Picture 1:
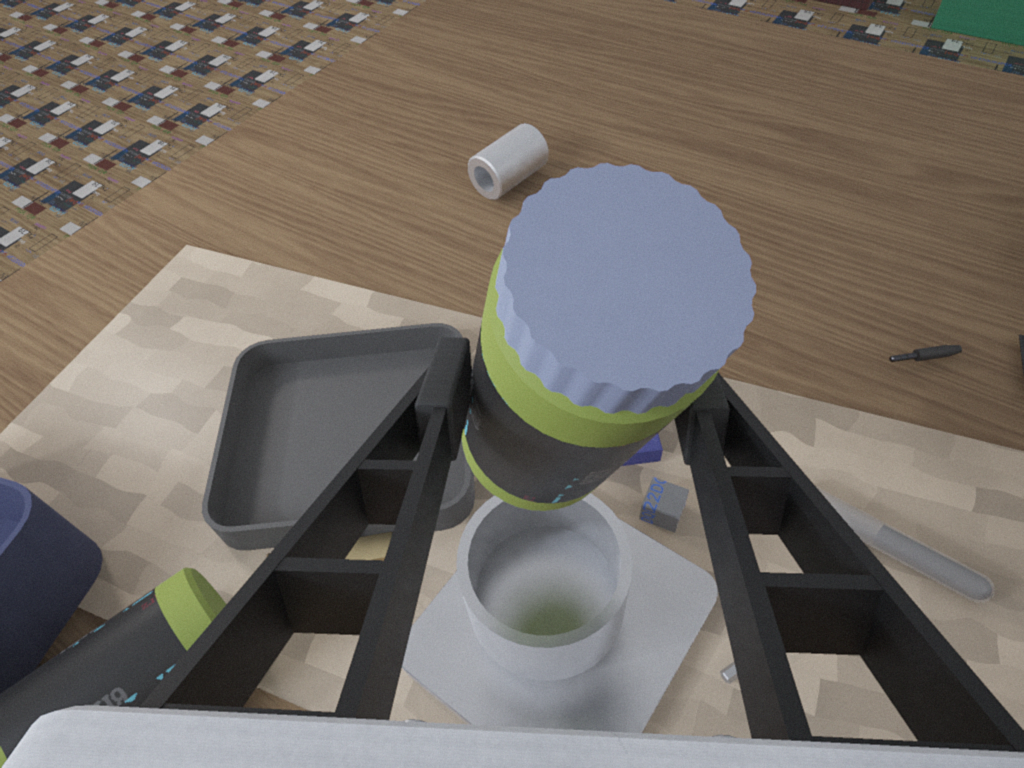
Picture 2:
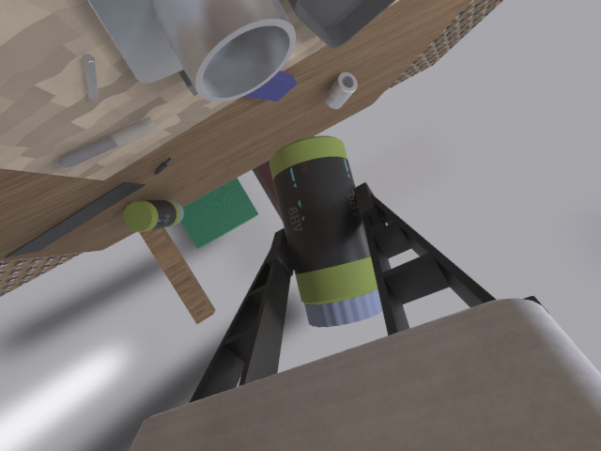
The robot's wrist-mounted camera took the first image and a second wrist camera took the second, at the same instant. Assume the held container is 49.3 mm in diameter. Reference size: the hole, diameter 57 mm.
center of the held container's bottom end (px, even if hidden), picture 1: (538, 435)
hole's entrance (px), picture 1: (543, 557)
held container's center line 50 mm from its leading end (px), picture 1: (570, 378)
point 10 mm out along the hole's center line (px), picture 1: (543, 546)
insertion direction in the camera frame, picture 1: [0.06, 0.61, 0.79]
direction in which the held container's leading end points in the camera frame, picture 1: [-0.13, 0.36, 0.92]
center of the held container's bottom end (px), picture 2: (305, 153)
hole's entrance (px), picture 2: (247, 66)
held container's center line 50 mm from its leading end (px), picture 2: (324, 227)
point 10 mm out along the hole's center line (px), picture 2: (256, 81)
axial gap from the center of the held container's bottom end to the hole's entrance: 5.77 cm
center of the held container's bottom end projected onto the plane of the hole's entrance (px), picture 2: (260, 73)
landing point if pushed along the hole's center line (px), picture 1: (542, 517)

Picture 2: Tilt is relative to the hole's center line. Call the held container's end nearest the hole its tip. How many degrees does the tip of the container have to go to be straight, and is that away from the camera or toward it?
13°, toward the camera

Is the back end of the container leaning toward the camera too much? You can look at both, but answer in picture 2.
Yes

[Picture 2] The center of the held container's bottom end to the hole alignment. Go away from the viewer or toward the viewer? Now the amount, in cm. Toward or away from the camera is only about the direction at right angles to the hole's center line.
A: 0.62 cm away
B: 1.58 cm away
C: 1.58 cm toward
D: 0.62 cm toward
C

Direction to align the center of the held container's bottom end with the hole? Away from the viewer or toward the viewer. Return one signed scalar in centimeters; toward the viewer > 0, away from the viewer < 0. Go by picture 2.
1.58

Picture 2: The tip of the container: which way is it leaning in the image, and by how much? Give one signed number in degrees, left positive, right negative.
-15°

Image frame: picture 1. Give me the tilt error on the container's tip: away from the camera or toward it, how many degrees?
Away from the camera, 17°

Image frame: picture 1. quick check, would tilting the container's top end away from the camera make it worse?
no

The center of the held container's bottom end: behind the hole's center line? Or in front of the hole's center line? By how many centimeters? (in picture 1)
behind, 1.64 cm

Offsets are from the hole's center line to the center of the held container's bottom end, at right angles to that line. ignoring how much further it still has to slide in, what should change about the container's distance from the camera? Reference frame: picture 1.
make it closer
